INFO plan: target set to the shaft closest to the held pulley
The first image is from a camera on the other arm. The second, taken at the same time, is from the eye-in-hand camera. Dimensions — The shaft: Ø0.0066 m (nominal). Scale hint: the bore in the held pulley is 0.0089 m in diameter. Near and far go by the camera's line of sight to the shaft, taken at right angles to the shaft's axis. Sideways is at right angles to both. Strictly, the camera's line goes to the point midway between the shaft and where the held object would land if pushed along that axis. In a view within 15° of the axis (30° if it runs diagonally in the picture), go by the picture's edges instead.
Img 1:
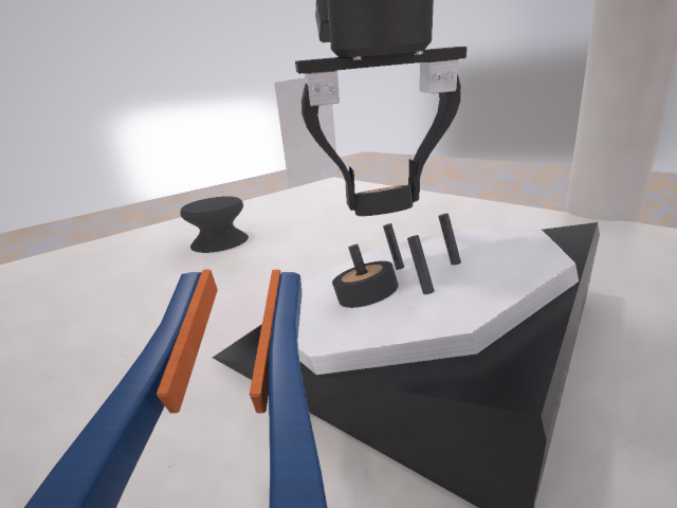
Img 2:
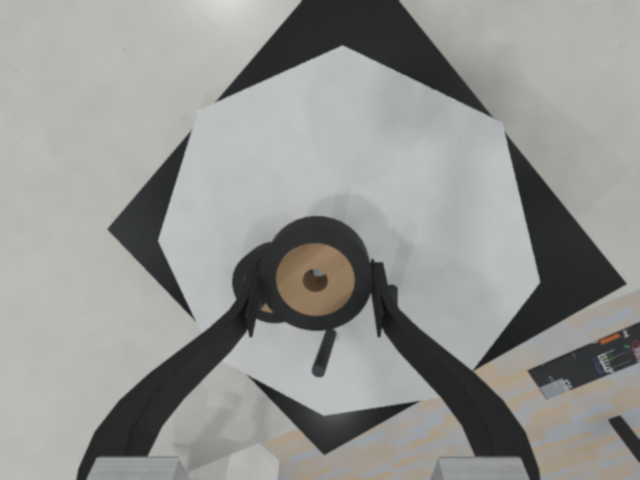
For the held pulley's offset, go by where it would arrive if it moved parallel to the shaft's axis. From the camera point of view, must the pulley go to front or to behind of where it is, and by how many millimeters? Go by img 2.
To front, 3 mm
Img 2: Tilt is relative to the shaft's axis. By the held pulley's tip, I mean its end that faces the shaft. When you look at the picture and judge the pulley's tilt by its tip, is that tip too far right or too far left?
The tip is too far left.
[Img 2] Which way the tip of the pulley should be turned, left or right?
It should be turned to the right.
